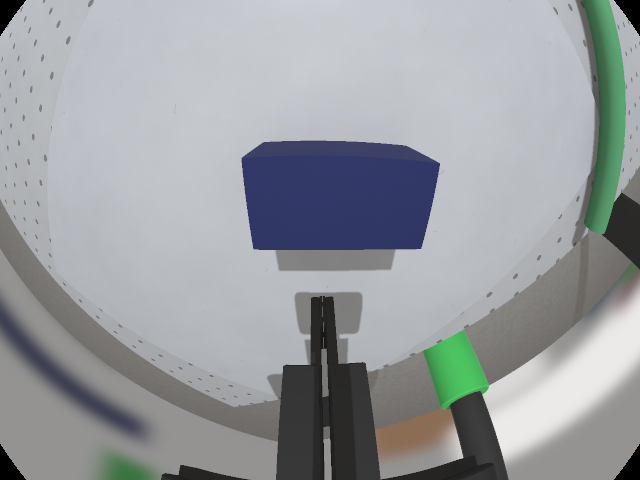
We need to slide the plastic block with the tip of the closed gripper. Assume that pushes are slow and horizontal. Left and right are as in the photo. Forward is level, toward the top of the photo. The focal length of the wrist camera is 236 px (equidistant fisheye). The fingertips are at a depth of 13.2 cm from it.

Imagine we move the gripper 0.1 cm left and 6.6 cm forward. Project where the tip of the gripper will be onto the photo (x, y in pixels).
[321, 200]

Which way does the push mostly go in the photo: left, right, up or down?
up

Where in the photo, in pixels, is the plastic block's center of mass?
[338, 189]

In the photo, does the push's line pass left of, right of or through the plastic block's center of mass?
Left of it

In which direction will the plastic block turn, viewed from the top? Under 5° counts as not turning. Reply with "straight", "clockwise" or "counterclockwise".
clockwise
